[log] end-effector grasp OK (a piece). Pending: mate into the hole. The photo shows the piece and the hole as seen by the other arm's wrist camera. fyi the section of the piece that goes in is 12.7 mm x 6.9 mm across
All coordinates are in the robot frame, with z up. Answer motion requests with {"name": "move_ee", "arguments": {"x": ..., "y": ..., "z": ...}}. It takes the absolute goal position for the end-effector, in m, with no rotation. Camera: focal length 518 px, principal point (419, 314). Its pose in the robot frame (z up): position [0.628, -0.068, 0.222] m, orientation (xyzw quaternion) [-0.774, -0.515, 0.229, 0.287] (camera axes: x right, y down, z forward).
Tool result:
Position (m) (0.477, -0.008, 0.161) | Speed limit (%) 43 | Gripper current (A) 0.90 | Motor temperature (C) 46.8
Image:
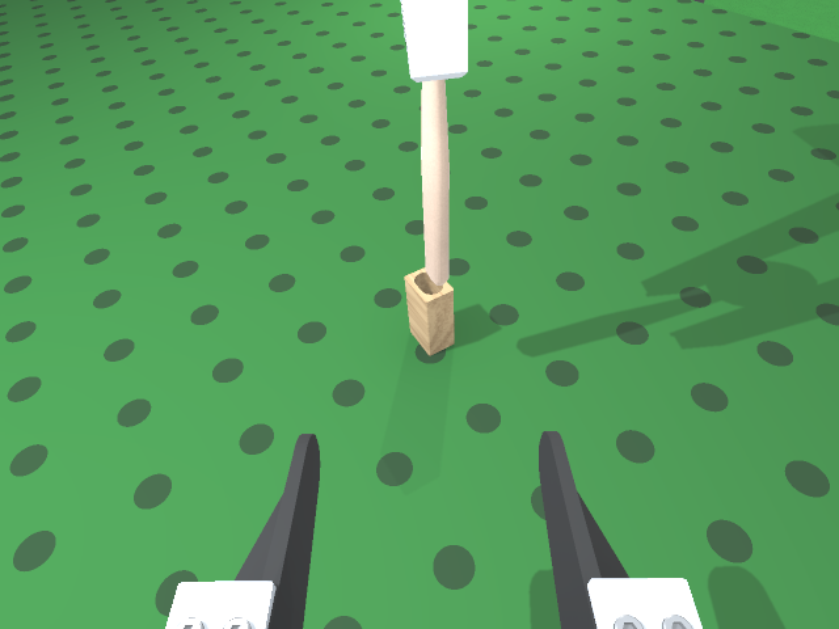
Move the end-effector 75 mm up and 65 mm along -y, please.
{"name": "move_ee", "arguments": {"x": 0.477, "y": -0.073, "z": 0.236}}
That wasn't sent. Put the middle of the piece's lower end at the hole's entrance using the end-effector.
{"name": "move_ee", "arguments": {"x": 0.452, "y": -0.003, "z": 0.136}}
